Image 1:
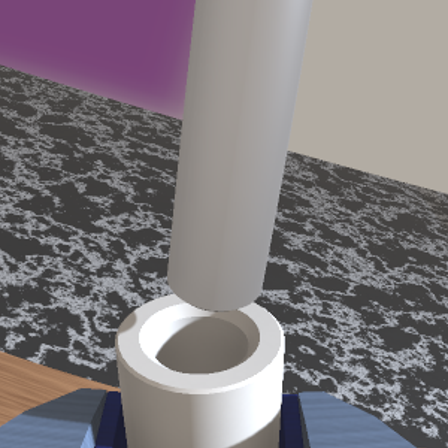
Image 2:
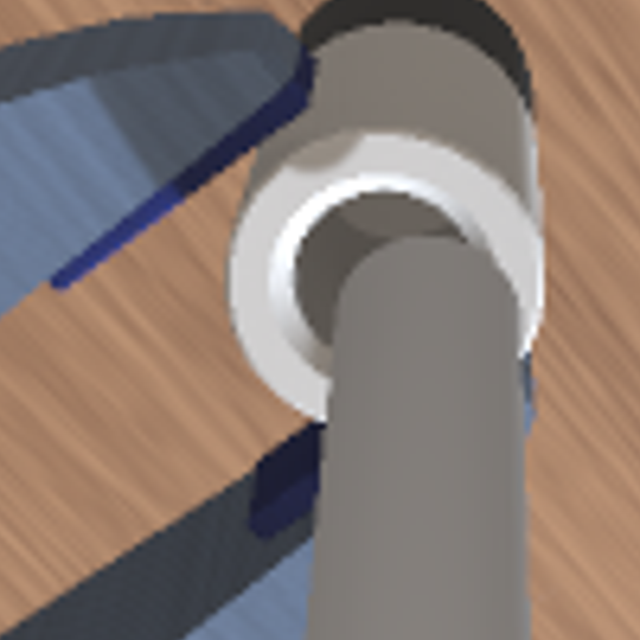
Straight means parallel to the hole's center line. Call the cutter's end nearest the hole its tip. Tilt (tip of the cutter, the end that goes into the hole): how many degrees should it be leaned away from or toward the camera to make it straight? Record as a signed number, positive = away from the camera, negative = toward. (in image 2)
9°
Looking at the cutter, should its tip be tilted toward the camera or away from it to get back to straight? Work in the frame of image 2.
away
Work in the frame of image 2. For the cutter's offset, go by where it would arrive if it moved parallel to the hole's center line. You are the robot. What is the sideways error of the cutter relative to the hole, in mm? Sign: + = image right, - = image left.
+3 mm
